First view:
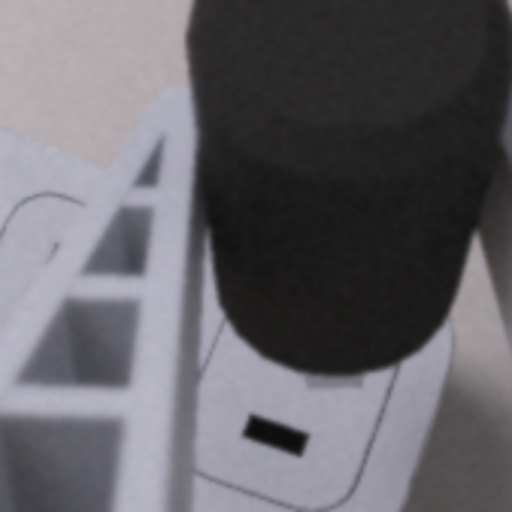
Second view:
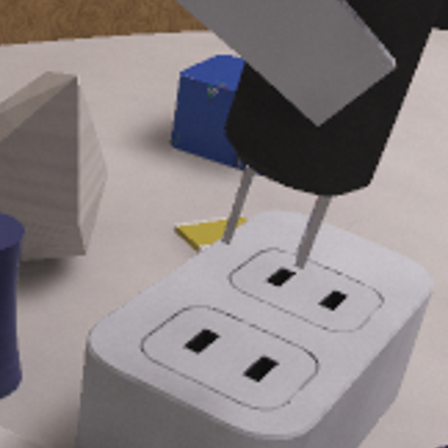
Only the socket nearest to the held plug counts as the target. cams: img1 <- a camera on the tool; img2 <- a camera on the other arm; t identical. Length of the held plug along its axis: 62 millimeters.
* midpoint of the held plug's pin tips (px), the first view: (331, 332)
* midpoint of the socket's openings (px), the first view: (292, 392)
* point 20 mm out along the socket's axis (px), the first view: (294, 359)
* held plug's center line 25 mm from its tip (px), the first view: (338, 238)
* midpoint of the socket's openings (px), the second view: (230, 354)
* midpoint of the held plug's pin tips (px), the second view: (263, 248)
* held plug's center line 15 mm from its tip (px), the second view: (291, 171)
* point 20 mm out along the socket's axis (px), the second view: (250, 261)
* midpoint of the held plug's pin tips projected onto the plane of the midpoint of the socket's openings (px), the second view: (238, 369)
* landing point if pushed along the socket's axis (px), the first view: (324, 377)
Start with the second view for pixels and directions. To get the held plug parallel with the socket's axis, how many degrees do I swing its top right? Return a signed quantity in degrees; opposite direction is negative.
-7
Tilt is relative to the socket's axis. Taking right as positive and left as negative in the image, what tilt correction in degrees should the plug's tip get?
7°
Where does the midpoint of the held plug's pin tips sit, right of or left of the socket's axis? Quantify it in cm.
right, 0.18 cm
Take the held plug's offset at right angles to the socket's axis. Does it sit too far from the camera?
No.
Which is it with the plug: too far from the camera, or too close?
Too close to the camera, 4.2 mm.
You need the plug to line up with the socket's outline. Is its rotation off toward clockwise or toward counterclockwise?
It's off toward counterclockwise.
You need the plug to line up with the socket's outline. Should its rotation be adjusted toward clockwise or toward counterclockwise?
It should be adjusted toward clockwise.
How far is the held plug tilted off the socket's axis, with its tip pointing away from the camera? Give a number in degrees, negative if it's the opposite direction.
0
